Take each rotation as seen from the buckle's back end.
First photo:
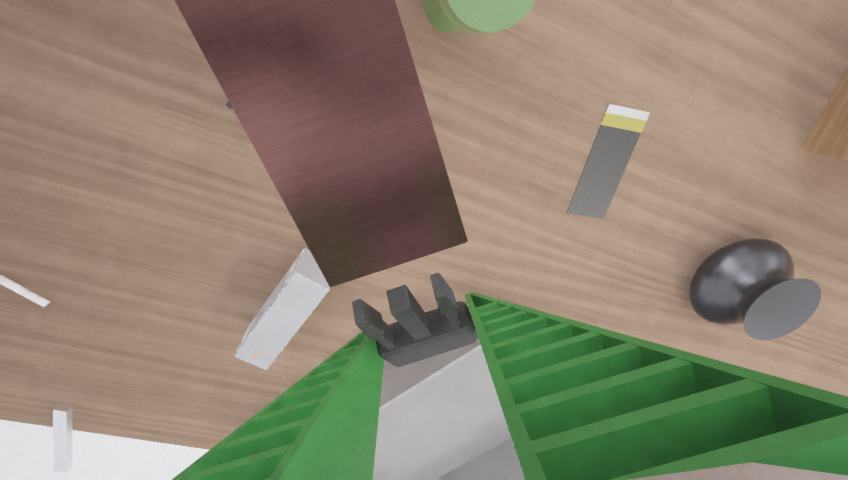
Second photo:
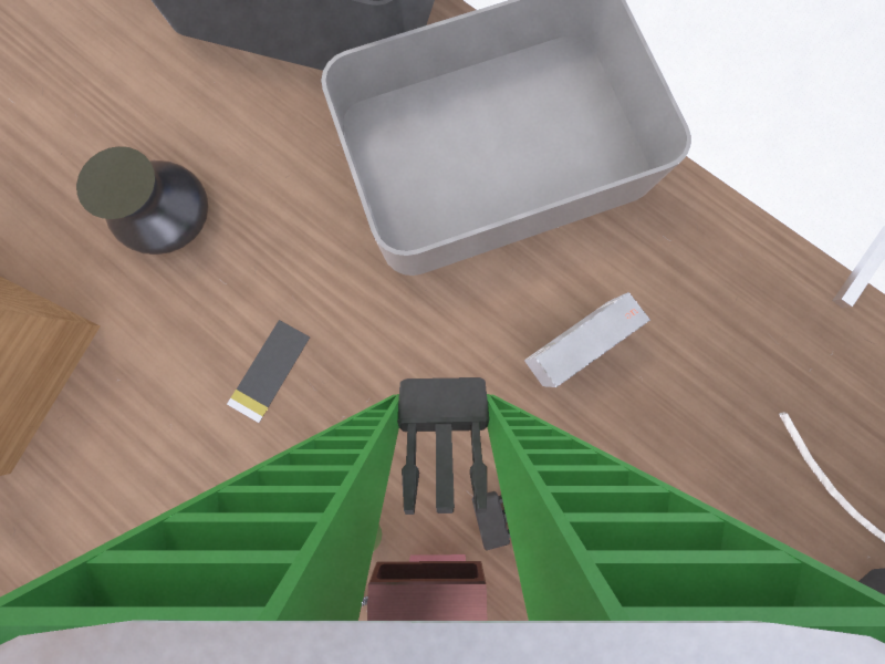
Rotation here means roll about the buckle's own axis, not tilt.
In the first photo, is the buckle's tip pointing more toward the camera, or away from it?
Toward
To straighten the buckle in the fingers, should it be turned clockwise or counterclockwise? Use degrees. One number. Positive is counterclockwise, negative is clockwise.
0
